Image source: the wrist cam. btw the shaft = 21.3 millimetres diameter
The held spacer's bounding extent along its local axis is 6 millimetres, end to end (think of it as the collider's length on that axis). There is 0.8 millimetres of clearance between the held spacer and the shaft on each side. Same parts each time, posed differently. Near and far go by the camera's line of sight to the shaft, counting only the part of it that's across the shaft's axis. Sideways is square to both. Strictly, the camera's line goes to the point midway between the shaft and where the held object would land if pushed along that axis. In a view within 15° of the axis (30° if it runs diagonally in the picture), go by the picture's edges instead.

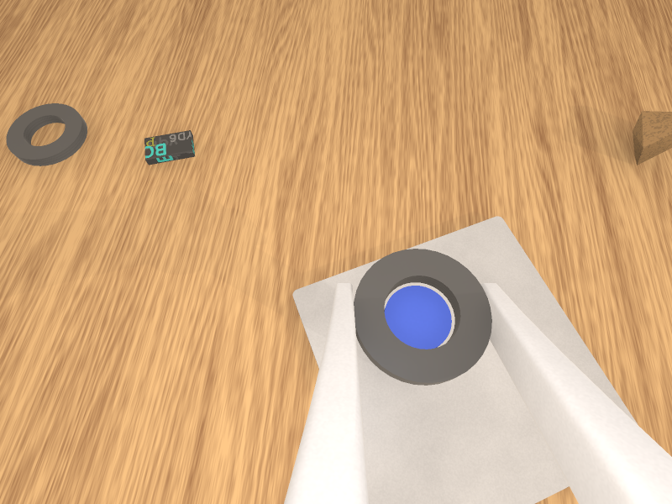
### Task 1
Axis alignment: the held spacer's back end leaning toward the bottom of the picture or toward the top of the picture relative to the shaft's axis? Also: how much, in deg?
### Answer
0 degrees
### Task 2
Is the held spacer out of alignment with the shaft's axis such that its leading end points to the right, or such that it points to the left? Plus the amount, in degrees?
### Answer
0 degrees
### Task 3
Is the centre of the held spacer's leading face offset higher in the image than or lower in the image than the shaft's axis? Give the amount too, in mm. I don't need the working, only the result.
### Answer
0.0 mm
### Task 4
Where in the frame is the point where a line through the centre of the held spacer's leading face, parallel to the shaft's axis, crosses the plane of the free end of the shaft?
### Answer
(417, 317)
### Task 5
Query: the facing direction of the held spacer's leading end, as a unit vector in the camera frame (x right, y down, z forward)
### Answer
[0.00, 0.42, 0.91]
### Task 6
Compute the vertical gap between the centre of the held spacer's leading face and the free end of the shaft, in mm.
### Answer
0.7 mm

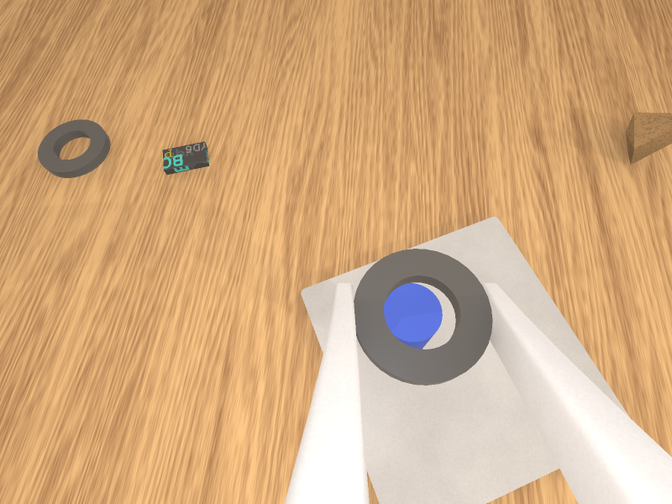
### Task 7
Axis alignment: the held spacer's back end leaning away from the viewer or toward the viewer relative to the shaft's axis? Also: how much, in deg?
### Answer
0 degrees
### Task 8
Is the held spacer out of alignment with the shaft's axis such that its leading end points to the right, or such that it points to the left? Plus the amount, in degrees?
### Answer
0 degrees
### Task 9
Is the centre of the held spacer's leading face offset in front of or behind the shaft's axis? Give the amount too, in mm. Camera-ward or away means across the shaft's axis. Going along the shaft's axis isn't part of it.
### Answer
In front, 4.6 mm
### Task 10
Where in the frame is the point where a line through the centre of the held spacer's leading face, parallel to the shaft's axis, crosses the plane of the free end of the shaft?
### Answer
(413, 326)
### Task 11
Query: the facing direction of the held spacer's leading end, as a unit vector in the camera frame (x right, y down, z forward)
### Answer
[0.04, 0.42, 0.91]
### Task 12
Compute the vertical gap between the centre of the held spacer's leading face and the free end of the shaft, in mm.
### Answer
12.8 mm
